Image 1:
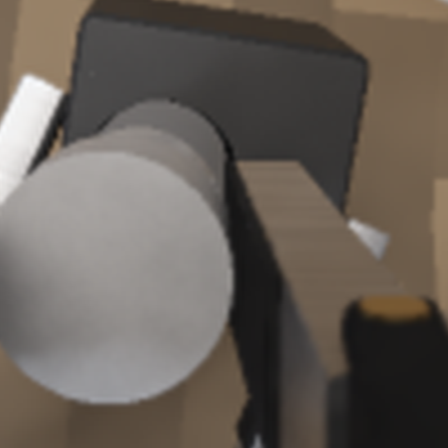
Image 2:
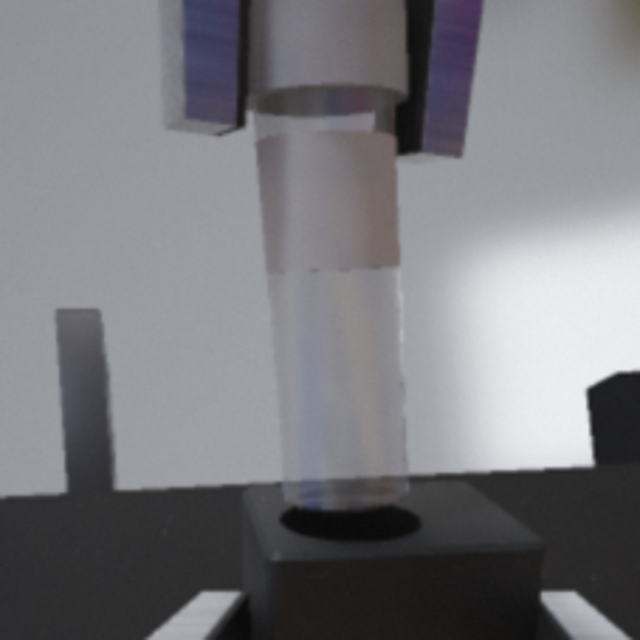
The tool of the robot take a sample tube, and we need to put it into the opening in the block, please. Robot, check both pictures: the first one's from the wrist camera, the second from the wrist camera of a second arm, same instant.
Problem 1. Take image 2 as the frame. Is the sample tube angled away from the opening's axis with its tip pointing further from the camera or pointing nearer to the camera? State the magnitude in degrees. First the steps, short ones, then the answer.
If it were straight, the sample tube would be seen about 74° from end-on
It's seen about 75° from end-on
Its tail end leans 75 - 74 = 1° further from the camera, so its tip points nearer to the camera
Final answer: nearer, 1 degree
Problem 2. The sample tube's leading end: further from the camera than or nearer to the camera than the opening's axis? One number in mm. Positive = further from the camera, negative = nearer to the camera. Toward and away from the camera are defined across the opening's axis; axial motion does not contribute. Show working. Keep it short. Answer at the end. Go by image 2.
Tip at (346, 498), opening at (351, 519)
Gap along the axis ≈ 3.1 mm
Pushed straight in, it lands at (346, 516)
Its miss has a component of 3.2 px further from the camera
Scale that way ≈ 1.74 px/mm
Offset = 3.2 / 1.74 = 1.8 mm
Final answer: 1.8
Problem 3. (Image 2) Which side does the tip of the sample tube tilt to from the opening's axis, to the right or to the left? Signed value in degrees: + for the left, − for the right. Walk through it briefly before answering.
Tip at (346, 498)
50 mm back along its center line: (328, 178)
If it were straight, that would be at (356, 177)
The difference has a component of 28.5 px to the left
At about 6.63 px/mm, that's 28.5 / 6.63 = 4.3 mm
Its tail end leans asin(4.3 / 50) = 5° that way, so its tip points to the right
Final answer: -5
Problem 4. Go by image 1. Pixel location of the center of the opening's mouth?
(159, 177)
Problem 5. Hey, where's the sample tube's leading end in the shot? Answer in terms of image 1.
(159, 168)
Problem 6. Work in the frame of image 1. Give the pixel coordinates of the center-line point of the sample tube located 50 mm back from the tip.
(128, 230)
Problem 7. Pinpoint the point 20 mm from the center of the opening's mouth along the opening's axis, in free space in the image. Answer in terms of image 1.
(160, 205)
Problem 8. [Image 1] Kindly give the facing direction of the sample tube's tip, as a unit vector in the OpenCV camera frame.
[0.09, -0.07, 0.99]
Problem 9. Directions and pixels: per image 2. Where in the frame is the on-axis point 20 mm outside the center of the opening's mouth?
(354, 400)
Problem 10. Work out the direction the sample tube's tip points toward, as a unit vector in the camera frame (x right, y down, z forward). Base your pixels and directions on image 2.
[0.04, 0.95, 0.29]
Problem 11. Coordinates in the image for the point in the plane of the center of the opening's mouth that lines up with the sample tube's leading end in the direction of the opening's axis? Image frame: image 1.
(159, 164)
